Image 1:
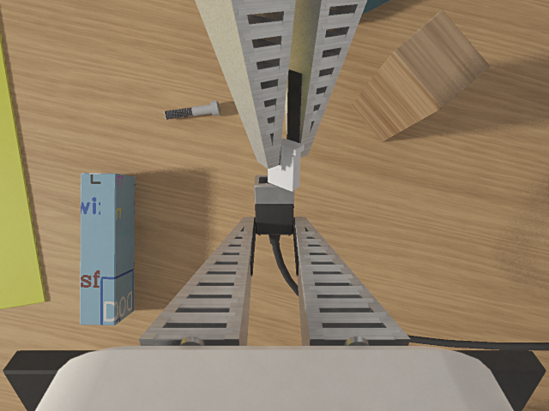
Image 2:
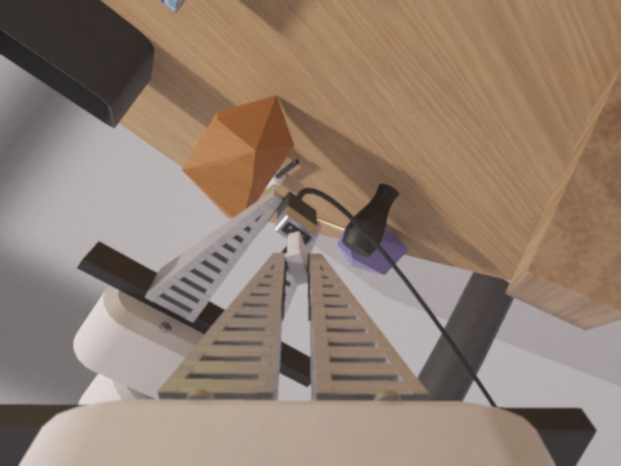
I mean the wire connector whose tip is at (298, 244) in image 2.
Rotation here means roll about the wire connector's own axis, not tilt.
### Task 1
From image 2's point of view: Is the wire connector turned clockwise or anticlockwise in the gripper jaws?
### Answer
Anticlockwise
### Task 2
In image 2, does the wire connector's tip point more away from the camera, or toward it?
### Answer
Away
